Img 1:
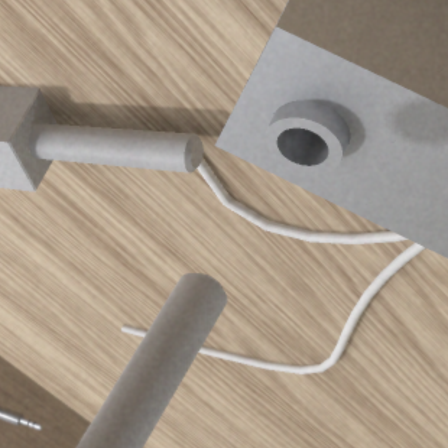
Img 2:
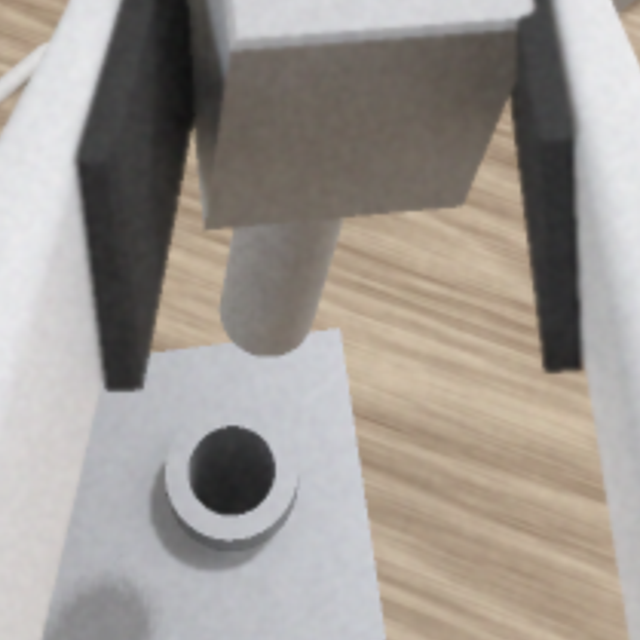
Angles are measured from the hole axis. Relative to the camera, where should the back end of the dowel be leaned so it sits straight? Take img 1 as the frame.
Away from the camera
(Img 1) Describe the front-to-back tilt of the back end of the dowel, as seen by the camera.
Leaning toward the camera
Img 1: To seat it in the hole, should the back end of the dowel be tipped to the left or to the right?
right
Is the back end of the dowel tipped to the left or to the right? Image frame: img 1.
left
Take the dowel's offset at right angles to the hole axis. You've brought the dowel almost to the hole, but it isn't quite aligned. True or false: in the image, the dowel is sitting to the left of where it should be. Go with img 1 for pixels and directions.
True
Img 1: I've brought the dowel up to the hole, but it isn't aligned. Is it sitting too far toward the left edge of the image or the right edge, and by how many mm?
The left edge, 5.0 mm
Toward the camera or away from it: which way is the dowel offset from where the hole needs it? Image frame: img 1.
Away
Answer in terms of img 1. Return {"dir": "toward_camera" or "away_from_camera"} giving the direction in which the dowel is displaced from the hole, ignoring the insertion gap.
{"dir": "away_from_camera"}
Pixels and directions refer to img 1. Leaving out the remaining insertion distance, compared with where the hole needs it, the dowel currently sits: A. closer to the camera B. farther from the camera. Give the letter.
B
